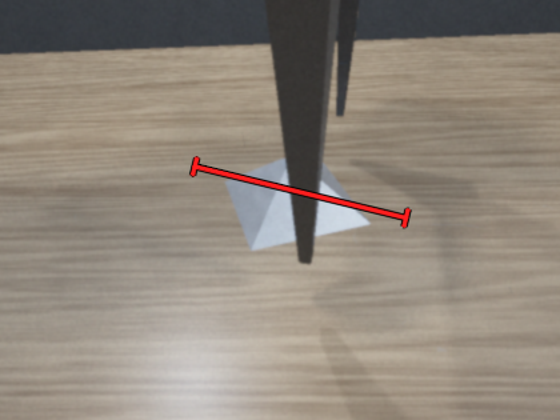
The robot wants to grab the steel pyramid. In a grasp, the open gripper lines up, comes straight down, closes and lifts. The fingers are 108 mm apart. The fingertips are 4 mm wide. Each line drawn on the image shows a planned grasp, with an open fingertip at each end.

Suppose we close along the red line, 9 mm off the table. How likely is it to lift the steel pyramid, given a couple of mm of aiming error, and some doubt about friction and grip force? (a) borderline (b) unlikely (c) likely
b
